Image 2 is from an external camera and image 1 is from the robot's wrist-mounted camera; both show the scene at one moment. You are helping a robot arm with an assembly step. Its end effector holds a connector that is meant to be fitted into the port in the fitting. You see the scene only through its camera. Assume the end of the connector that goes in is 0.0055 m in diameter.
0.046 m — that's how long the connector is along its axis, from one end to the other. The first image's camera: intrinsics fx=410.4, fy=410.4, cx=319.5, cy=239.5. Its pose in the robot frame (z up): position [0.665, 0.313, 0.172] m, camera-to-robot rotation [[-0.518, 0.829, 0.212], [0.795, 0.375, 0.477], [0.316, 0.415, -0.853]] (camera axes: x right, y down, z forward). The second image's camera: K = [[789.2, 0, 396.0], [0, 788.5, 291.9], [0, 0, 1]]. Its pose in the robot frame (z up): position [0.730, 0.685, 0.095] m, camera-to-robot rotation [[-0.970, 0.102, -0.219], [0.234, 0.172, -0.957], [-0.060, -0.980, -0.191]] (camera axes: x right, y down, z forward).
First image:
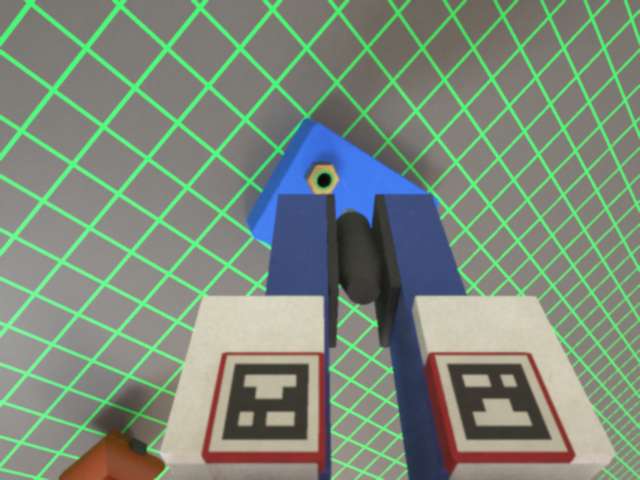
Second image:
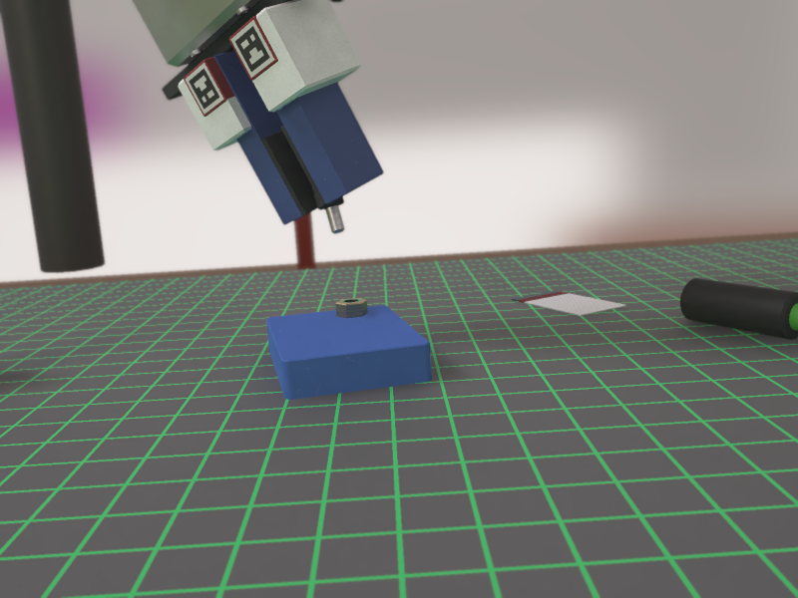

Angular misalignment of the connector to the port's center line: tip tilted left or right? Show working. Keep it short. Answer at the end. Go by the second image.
Tip at (338, 232)
10 mm back along its center line: (332, 208)
If it were straight, that would be at (336, 207)
The difference has a component of 5.0 px left
At about 2.56 px/mm, that's 5.0 / 2.56 = 2.0 mm
Its rear end leans asin(2.0 / 10) = 12° that way, so its tip points right
=> right
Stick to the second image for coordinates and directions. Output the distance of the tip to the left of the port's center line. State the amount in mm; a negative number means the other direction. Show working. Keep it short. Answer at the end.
Tip at (338, 232), port at (351, 300)
Gap along the axis ≈ 27.8 mm
Pushed straight in, it lands at (344, 302)
Its miss has a component of 7.2 px left
Scale that way ≈ 2.51 px/mm
Offset = 7.2 / 2.51 = 2.9 mm
=> +2.9
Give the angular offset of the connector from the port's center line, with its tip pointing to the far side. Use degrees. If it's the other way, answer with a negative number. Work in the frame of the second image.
-15
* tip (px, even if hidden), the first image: (349, 215)
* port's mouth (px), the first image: (324, 180)
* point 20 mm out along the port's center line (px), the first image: (343, 197)
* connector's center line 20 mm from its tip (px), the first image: (354, 241)
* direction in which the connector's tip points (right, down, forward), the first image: [0.00, -0.42, 0.91]
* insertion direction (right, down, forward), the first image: [-0.32, -0.42, 0.85]
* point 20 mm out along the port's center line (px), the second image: (347, 251)
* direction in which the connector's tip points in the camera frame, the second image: [0.27, 0.96, -0.05]
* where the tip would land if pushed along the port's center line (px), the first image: (321, 188)
